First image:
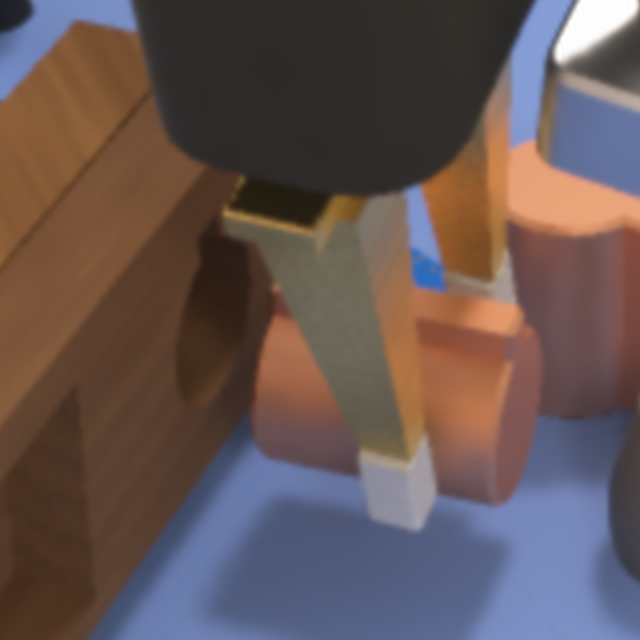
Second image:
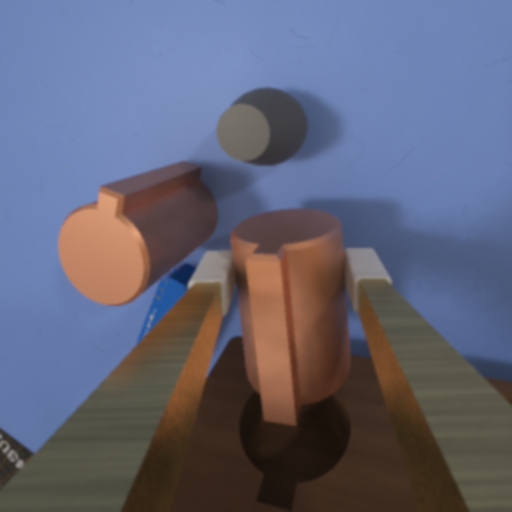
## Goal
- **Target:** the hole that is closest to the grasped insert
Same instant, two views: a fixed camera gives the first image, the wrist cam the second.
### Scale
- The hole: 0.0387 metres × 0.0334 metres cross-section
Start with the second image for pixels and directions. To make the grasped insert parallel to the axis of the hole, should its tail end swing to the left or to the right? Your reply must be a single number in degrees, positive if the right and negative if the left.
4
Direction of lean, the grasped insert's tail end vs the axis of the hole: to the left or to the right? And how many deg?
Left, 4 degrees
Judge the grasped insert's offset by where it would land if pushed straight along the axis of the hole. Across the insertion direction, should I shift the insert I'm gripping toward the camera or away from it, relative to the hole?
I should shift it toward the camera.
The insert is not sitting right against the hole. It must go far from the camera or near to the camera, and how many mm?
Near to the camera, by 8 mm.
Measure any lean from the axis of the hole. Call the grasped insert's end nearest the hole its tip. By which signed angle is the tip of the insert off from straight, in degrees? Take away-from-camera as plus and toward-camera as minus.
-2°
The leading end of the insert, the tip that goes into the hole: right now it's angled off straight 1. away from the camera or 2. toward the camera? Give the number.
2
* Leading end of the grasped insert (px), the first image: (278, 369)
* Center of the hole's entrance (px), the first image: (214, 320)
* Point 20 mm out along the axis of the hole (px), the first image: (312, 344)
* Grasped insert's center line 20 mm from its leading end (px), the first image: (380, 390)
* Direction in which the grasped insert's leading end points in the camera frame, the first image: [-0.93, -0.13, 0.34]
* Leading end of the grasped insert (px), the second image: (298, 362)
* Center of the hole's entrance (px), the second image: (294, 419)
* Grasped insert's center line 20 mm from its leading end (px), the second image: (293, 304)
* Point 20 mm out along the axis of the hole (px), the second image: (293, 361)
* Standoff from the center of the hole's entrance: 13 mm
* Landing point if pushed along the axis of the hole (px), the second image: (299, 396)
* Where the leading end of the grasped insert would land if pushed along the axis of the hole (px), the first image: (217, 354)
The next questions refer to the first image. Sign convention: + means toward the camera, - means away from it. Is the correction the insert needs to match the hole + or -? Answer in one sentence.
The correction is +.
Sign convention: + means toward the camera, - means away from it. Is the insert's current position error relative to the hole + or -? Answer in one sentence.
The error is -.
